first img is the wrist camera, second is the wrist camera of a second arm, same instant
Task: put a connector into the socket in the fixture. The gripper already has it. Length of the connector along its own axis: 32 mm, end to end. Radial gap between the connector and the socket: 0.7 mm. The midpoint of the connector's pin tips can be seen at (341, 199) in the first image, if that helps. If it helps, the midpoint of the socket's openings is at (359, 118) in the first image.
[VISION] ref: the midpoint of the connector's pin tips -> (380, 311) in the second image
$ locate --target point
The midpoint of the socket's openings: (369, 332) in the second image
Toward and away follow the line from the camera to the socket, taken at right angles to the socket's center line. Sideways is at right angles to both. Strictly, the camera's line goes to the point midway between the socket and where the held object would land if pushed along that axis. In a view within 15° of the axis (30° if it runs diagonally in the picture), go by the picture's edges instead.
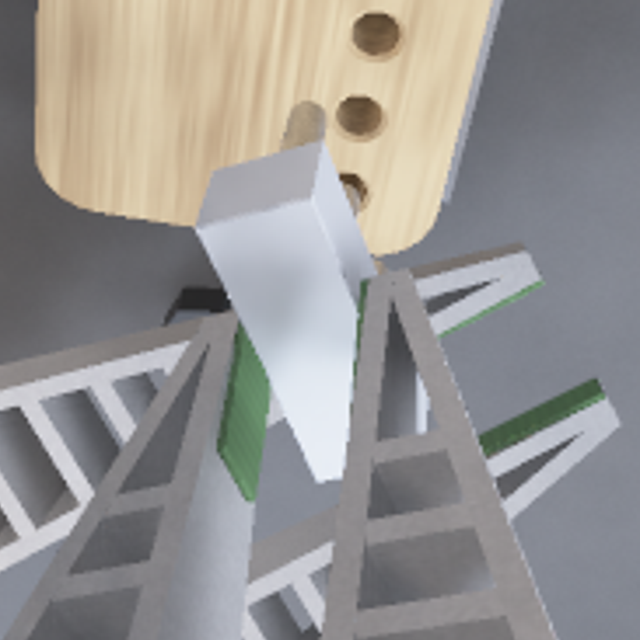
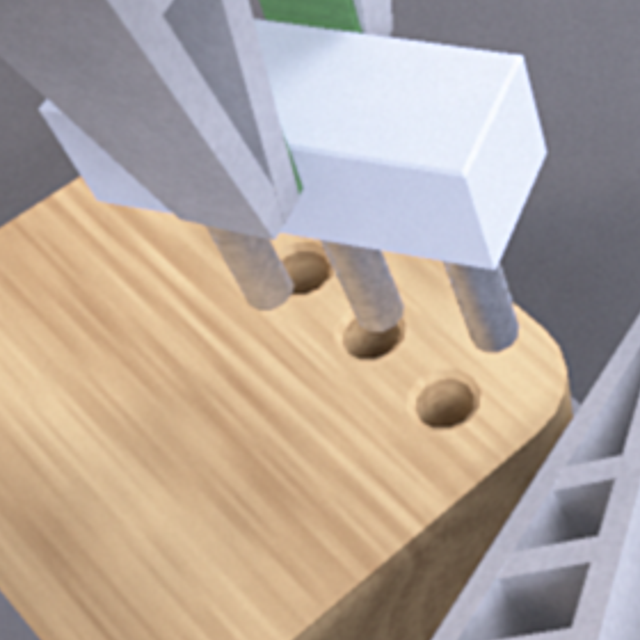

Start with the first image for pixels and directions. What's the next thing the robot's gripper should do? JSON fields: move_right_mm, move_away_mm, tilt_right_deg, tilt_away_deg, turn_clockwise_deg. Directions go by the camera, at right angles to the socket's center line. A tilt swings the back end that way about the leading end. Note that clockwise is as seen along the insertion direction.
{"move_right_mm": 1.2, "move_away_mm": -5.7, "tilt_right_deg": 2, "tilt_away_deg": 4, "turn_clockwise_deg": 29}
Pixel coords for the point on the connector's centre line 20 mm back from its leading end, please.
(325, 289)
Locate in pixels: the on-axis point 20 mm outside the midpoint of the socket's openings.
(349, 208)
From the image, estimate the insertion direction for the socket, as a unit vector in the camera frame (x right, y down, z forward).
[0.12, -0.65, 0.75]
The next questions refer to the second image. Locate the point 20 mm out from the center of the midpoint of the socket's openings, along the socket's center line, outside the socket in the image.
(328, 212)
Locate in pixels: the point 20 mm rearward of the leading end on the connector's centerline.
(321, 176)
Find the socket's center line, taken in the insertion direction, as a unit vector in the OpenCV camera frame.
[0.01, 0.58, 0.81]
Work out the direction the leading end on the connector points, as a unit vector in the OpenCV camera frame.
[0.08, 0.59, 0.80]
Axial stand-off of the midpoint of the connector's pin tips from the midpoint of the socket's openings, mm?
10.2 mm
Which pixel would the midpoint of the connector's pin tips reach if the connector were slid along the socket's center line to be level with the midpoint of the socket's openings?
(399, 368)
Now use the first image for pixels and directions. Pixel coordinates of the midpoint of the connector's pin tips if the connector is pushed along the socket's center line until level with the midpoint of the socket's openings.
(345, 154)
